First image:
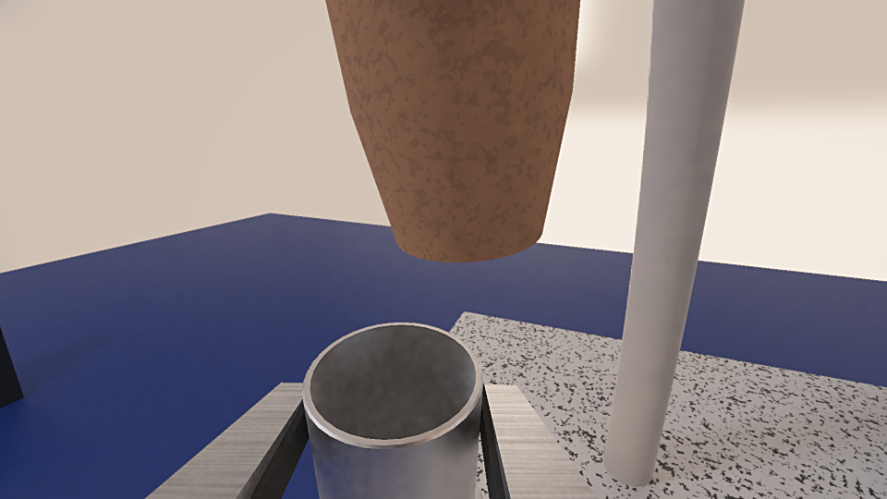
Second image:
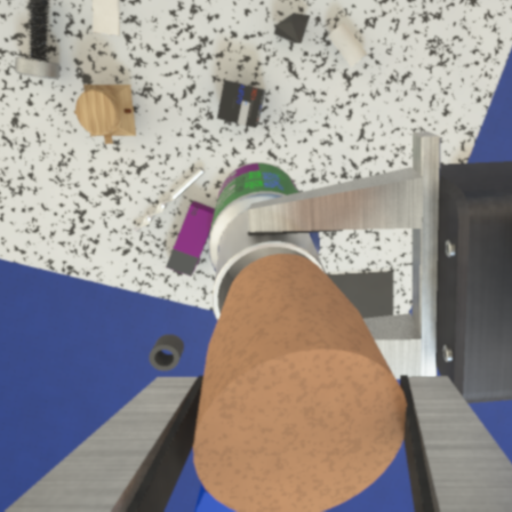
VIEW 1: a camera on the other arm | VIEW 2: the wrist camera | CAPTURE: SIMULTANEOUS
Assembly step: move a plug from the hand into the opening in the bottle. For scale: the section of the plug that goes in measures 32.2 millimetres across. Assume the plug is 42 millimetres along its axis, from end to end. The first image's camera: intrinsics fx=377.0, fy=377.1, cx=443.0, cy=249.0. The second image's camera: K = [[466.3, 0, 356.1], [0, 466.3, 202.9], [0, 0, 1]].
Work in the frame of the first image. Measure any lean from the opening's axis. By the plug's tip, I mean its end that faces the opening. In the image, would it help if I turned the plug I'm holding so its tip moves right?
No
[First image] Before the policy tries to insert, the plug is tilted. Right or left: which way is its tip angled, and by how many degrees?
Right, 6 degrees
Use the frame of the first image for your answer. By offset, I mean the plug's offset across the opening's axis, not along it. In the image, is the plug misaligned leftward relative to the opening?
No
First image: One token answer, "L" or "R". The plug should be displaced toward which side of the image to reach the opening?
L
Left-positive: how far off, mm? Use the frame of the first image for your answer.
-13.7 mm
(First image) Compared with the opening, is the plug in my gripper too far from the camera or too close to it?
It's too close to the camera.
